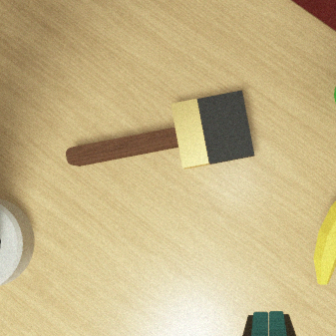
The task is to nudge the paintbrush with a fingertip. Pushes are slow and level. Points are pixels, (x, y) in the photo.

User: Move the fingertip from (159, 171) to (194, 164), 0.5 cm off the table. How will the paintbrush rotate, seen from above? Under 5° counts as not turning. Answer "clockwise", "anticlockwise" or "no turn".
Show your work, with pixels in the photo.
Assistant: In the photo, it goes mostly right.
The center of mass is at (182, 136).
The push's line passes below the center of mass.
Pushing right, below the center of mass, turns it counterclockwise.
Answer: anticlockwise
